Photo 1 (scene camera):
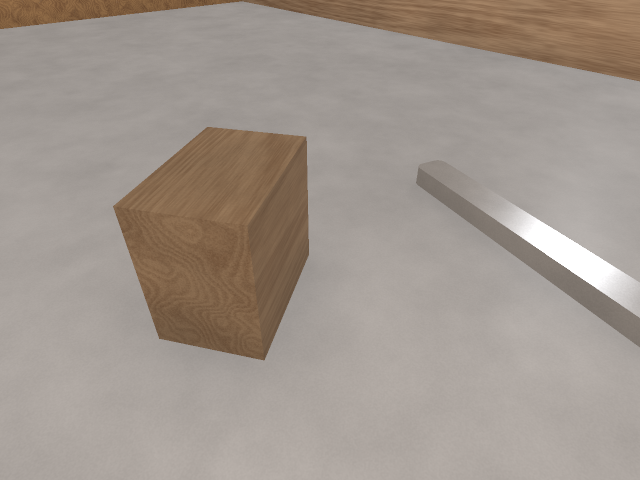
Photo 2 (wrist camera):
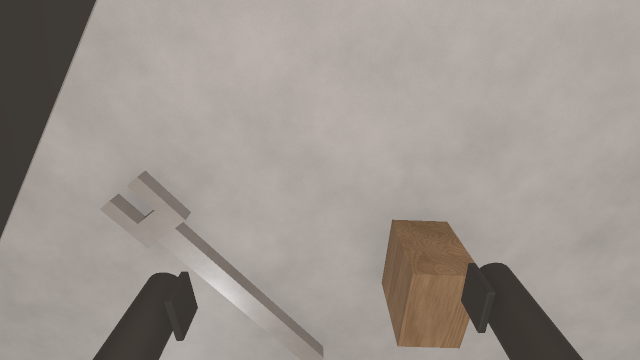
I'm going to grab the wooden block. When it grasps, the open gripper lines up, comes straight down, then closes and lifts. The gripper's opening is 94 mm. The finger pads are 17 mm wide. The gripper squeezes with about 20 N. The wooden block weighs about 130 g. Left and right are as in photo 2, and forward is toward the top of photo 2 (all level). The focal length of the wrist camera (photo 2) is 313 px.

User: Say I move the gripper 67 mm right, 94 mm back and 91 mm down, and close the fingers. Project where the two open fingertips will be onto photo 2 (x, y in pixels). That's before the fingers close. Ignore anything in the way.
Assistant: (350, 293) and (478, 290)

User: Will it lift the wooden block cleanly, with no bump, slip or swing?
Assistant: Yes

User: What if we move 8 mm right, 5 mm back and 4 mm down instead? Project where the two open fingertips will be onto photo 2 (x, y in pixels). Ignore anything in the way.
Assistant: (220, 291) and (476, 283)

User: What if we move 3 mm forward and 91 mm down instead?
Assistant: (247, 174) and (402, 169)

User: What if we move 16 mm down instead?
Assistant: (207, 259) and (447, 252)
